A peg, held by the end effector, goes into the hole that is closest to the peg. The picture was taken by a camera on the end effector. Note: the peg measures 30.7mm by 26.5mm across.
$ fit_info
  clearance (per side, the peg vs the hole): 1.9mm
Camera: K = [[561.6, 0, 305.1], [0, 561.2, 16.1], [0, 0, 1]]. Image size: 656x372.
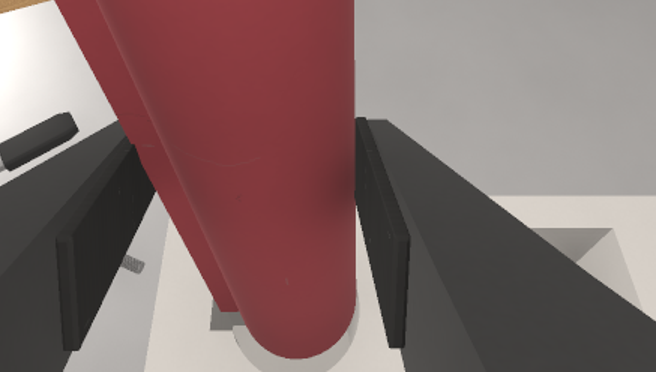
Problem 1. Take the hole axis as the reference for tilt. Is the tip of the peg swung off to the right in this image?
Yes.
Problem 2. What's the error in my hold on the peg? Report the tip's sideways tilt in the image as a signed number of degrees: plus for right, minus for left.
3°
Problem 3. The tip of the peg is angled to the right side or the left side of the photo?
It is angled to the right side.
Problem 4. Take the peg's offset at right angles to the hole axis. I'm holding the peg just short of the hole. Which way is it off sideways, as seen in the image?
Right.
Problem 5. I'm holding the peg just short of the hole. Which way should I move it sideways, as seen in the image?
Left.
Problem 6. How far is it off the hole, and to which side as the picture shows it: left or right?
0.9 mm to the right
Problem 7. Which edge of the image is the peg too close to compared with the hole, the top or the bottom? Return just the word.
top
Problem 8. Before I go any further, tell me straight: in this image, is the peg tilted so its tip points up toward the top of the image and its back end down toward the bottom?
No
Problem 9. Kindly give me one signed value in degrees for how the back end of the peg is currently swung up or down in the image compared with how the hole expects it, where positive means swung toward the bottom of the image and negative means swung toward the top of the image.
-3°
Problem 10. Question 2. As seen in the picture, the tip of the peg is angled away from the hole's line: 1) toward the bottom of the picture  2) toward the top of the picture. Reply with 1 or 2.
1
